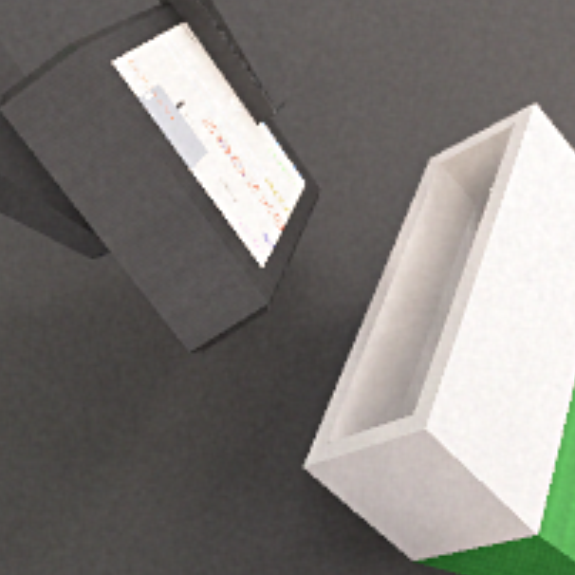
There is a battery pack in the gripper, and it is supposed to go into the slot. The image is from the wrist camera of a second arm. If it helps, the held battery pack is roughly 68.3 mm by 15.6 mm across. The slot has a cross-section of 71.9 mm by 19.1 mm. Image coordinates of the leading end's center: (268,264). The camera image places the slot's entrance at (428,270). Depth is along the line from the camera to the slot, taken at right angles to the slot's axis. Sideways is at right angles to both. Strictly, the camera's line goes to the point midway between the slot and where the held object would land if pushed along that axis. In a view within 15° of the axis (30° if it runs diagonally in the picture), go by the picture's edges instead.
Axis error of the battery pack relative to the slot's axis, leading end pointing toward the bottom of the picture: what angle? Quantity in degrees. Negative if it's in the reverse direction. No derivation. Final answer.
10
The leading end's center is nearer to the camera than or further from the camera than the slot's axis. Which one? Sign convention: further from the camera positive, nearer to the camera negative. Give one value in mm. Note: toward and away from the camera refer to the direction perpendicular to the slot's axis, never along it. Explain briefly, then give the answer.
Leading end at (268,264), slot at (428,270)
Gap along the axis ≈ 15.2 mm
Pushed straight in, it lands at (323,317)
Its miss has a component of 41.4 px further from the camera
Scale that way ≈ 2.2 px/mm
Offset = 41.4 / 2.2 = 18.8 mm
So: 18.8
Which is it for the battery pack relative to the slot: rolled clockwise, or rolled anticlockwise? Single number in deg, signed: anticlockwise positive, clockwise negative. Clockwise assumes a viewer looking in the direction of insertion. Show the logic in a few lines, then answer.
Across its leading end, its midline runs from (240,282) to (296,246)
Matched to the slot, that would run from (245,275) to (291,253)
So it's rolled about 26° anticlockwise
So: 26
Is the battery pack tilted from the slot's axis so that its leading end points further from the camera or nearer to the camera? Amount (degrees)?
9 degrees nearer
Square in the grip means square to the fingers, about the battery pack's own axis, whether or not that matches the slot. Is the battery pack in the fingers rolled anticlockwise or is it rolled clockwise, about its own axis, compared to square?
Anticlockwise
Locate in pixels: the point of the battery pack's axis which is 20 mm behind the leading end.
(202,174)
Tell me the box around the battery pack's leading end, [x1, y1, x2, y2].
[202, 198, 317, 351]
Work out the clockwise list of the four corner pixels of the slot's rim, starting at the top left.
(439,163), (514,123), (413,414), (327,443)
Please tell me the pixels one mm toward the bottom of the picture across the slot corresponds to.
5.7
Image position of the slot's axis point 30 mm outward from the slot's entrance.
(312,149)
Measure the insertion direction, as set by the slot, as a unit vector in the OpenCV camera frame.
[0.64, 0.61, 0.46]
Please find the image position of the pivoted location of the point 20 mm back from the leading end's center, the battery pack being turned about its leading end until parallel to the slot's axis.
(189,189)
